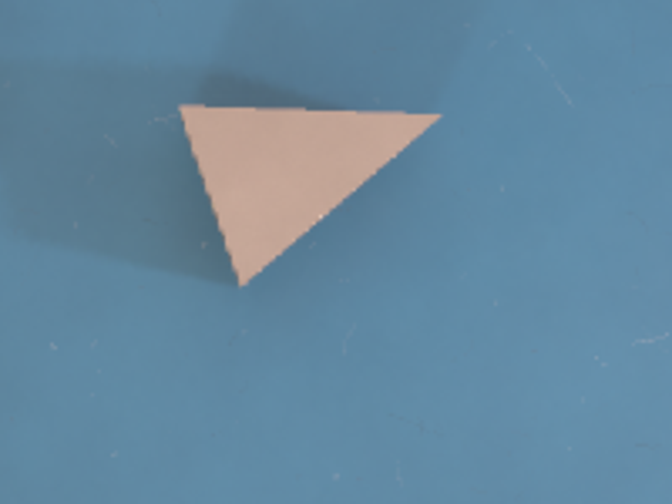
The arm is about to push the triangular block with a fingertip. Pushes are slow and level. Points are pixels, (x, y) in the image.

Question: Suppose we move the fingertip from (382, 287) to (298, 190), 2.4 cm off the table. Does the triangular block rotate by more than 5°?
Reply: No.
